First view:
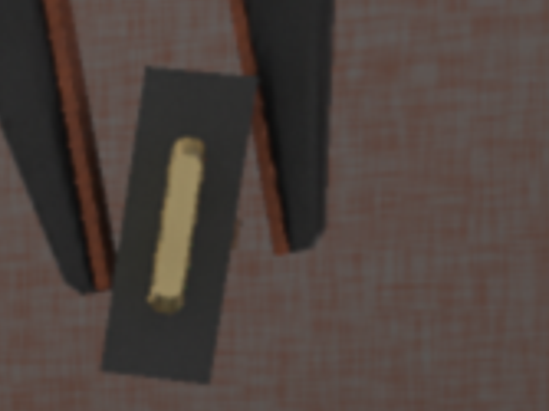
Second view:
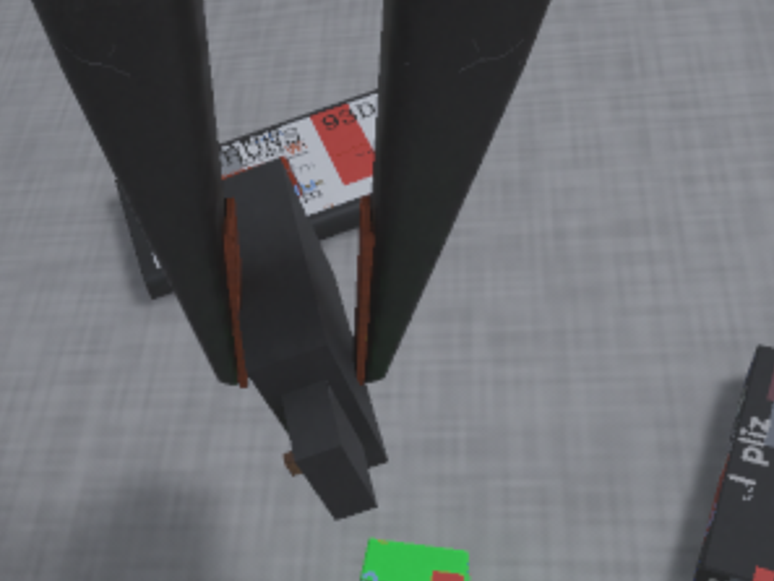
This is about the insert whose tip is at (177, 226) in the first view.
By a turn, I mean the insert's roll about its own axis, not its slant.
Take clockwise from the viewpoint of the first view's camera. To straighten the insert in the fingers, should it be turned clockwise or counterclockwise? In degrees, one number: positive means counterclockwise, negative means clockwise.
19

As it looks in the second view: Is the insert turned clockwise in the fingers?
no
